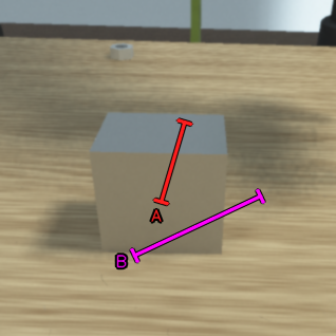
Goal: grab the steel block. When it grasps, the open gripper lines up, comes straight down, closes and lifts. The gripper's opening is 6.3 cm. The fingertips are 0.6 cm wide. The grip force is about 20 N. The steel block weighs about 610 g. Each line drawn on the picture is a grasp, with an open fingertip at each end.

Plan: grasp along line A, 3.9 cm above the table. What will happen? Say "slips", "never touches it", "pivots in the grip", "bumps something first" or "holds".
holds
